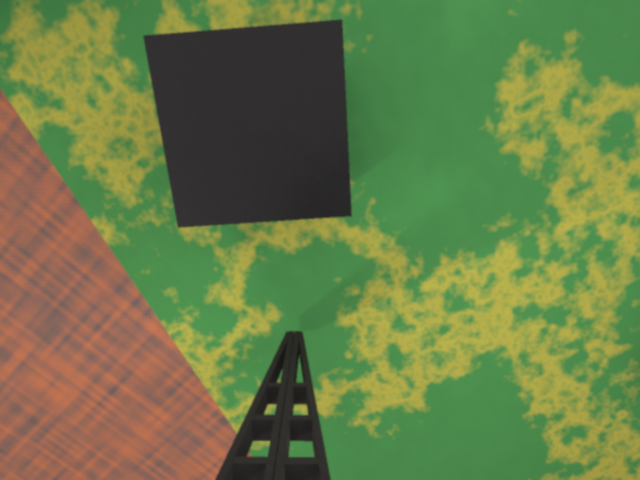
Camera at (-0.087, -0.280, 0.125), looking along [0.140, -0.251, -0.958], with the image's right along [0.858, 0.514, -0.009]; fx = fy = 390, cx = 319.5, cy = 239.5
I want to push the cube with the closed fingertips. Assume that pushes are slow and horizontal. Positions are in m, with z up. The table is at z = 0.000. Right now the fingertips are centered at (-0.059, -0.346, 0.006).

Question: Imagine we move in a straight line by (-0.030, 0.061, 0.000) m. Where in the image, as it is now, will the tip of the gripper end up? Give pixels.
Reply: (308, 132)

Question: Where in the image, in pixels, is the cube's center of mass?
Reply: (266, 129)

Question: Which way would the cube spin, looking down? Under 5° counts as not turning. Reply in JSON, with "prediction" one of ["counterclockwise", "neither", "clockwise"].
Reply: {"prediction": "counterclockwise"}
